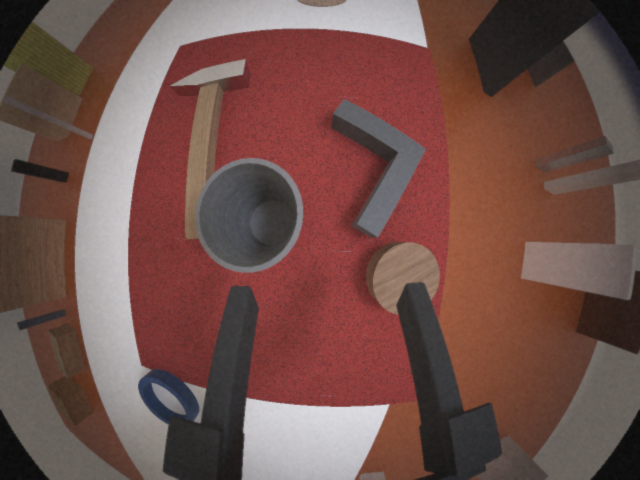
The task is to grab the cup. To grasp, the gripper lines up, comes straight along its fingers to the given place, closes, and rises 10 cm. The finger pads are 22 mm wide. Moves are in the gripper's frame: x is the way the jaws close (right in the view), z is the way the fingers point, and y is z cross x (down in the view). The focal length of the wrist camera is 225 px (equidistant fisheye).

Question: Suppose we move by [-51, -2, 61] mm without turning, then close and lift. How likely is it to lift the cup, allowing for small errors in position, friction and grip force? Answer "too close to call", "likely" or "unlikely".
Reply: likely

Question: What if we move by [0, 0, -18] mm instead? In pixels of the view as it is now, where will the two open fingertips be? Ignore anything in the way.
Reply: [251, 323] and [406, 319]

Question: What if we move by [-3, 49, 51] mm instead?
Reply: [275, 280] and [367, 279]

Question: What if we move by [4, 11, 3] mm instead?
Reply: [266, 303] and [399, 299]

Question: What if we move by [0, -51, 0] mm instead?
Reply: [231, 220] and [427, 218]

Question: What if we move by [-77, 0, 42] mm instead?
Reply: [174, 246] and [271, 245]

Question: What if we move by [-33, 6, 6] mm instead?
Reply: [211, 291] and [340, 293]

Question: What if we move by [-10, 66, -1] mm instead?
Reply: [262, 344] and [364, 343]

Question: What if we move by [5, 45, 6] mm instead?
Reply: [278, 324] and [387, 321]
